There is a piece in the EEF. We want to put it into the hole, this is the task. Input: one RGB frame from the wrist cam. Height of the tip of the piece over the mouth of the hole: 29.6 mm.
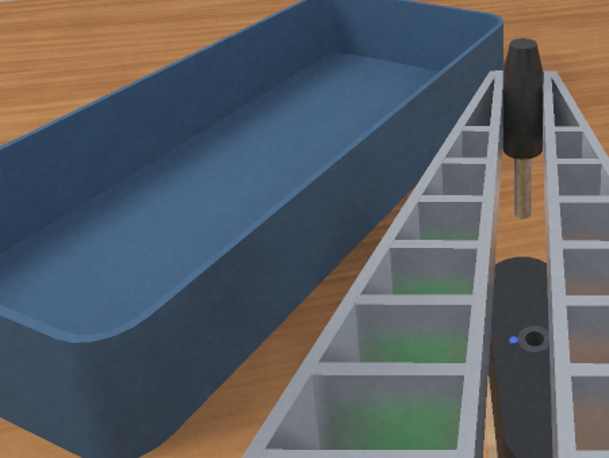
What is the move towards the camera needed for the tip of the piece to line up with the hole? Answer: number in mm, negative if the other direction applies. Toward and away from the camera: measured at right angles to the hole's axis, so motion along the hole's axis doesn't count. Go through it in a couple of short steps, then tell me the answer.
Tip at [522, 215], hole at [534, 338]
Gap along the axis ≈ 29.6 mm
Pushed straight in, it lands at [522, 316]
Its miss has a component of 22.6 px further from the camera
Scale that way ≈ 3.06 px/mm
Offset = 22.6 / 3.06 = 7.4 mm
Final answer: 7.4
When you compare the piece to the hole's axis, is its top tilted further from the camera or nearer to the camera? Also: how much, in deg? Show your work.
If it were straight, the piece would be seen about 54° from end-on
It's seen about 54° from end-on
Its top leans 54 - 54 = 0°
Final answer: 0°
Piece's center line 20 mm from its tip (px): [522, 141]
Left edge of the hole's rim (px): [525, 338]
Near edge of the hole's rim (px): [534, 346]
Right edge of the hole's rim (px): [544, 339]
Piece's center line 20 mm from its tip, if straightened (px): [522, 141]
